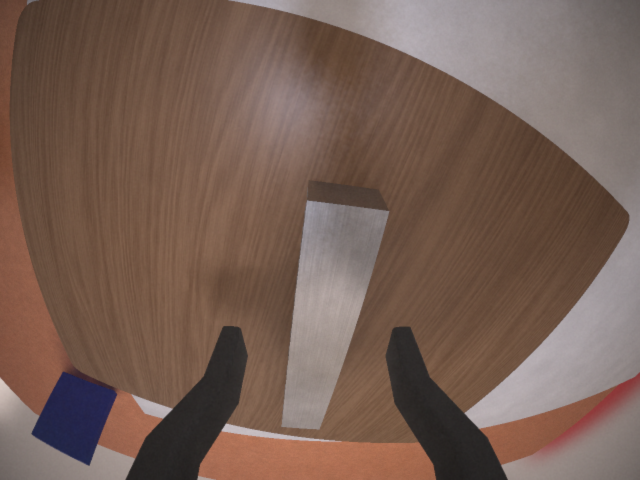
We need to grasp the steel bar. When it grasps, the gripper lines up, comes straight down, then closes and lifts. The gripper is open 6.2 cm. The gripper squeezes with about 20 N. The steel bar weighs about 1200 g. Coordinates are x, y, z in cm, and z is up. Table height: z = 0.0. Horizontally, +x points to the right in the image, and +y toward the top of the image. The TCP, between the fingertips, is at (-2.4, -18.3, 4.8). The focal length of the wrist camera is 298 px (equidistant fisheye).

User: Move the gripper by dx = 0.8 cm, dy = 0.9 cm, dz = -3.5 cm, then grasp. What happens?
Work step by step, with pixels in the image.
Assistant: Open fingertips: (269, 277) and (393, 277)
Their height above the table: 1.3 cm
Way in: clear.
The fingers overlap it by 1.0 cm from their tips.
Width at the pads: 3.4 cm
Once gripped, the pads press on it about 5° from head-on.
Weight: about 1200 g
Center of mass: (315, 349), 6.1 cm horizontally from the middle of where it's gripped
That's more twist than the pads can resist.
Answer: It swings in the fingers, since they grip too far from its center of mass.
